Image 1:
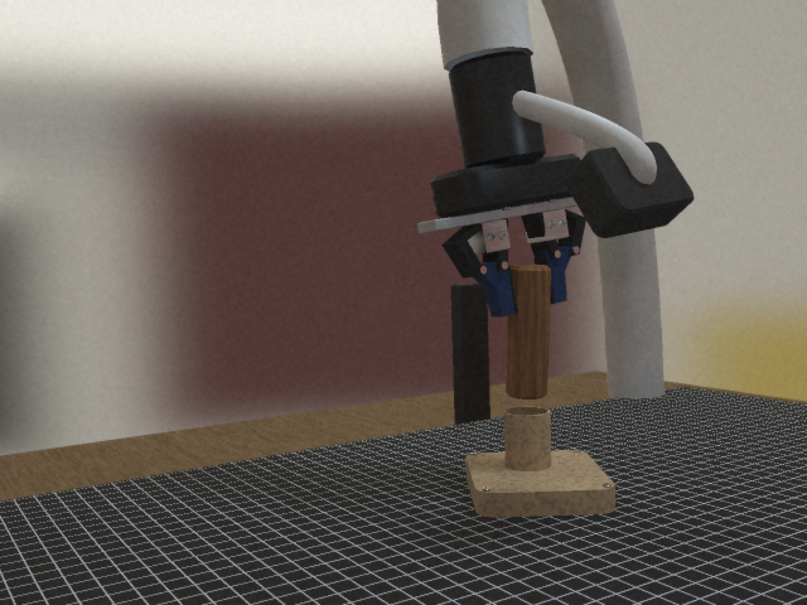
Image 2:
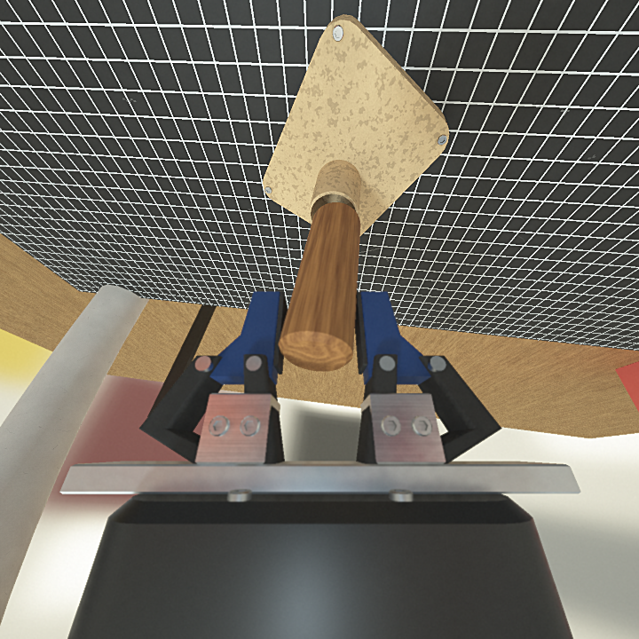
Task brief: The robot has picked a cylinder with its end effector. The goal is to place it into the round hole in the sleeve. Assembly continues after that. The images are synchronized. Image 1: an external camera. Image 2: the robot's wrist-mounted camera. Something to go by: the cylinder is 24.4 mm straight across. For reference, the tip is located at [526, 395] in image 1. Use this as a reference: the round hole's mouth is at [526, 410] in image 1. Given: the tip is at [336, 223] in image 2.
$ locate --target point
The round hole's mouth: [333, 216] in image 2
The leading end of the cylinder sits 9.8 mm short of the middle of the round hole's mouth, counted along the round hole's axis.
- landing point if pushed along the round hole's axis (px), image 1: [526, 412]
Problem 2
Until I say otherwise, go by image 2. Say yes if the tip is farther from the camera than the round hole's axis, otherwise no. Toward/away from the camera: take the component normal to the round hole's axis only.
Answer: no
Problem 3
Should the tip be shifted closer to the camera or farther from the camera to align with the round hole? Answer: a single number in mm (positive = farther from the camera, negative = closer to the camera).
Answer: 2.9
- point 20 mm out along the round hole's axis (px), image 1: [526, 377]
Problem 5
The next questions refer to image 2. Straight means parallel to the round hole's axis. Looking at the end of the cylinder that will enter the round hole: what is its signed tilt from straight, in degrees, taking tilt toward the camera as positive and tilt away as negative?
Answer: -4°
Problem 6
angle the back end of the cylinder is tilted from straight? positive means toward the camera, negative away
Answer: +4°
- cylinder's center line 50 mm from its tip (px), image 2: [324, 296]
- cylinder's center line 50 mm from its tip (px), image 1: [528, 311]
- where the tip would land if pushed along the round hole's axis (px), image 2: [338, 212]
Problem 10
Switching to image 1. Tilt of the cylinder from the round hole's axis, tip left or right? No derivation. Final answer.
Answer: left
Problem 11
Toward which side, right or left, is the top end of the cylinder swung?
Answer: right
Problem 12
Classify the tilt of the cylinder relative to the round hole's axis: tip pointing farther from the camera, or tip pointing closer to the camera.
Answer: farther
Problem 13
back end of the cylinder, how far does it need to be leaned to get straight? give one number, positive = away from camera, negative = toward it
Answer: +3°
